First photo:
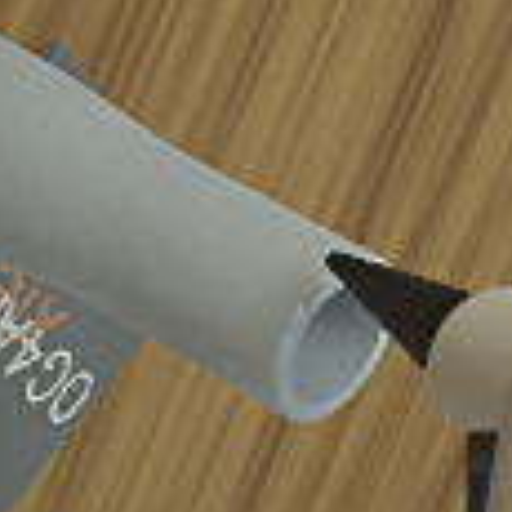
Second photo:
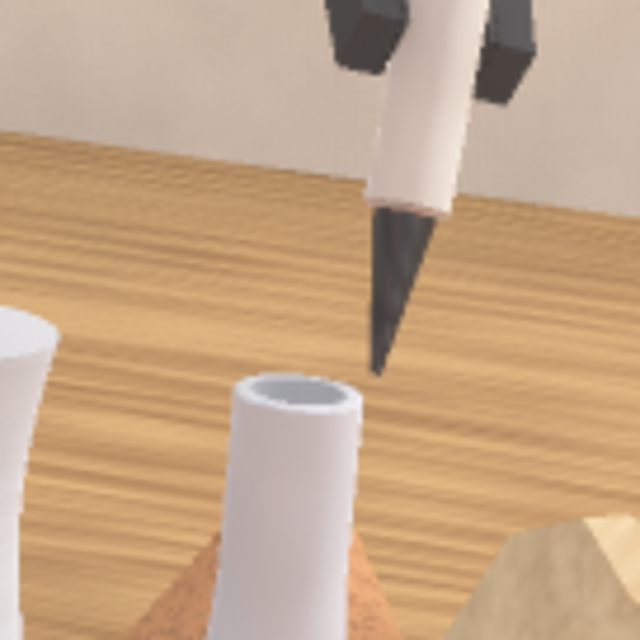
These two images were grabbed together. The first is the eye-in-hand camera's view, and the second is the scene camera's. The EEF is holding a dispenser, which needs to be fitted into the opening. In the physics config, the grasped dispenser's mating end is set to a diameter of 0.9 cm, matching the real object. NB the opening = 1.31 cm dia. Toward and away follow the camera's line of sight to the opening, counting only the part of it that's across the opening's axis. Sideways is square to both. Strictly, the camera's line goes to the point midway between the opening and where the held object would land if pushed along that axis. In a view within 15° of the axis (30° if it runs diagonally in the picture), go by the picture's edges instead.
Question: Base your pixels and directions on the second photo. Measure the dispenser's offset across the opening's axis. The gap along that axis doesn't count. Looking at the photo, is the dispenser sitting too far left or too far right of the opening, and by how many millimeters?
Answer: Too far right, 10.1 mm
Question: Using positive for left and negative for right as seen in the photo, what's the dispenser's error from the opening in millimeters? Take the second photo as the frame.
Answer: -10.1 mm
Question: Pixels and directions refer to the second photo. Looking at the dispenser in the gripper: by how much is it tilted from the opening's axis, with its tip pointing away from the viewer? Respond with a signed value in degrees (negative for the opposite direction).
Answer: -19
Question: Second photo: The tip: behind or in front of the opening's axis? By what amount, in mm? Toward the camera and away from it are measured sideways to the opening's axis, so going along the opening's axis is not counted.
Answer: Behind, 7.1 mm
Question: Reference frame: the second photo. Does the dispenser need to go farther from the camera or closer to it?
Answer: Closer to the camera, by 7.1 mm.
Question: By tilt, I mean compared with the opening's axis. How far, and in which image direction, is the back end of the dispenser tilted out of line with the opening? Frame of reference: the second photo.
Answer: 5° to the right
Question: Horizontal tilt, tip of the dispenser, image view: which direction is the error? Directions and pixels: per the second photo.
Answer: Left
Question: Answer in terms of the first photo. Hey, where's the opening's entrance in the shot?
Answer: (339, 341)
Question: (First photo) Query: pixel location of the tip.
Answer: (333, 259)
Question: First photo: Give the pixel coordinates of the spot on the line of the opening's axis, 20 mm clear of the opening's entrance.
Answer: (506, 434)
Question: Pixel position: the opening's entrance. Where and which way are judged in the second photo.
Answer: (298, 391)
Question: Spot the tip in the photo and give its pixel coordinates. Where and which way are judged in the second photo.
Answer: (375, 374)
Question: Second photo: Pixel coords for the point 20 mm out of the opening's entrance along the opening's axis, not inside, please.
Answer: (311, 248)
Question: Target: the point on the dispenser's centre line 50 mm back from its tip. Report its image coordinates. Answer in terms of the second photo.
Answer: (441, 21)
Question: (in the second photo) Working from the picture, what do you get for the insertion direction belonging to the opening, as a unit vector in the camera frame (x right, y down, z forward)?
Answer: [-0.07, 0.97, 0.21]
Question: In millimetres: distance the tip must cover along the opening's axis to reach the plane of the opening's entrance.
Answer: 1.5 mm
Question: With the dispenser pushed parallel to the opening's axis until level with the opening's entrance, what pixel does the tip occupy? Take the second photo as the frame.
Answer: (374, 384)
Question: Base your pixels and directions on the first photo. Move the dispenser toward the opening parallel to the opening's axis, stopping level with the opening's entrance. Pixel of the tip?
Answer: (321, 253)
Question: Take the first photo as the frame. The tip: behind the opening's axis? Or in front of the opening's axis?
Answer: In front
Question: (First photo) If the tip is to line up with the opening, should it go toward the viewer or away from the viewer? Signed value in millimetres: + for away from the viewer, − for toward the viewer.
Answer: 10.6
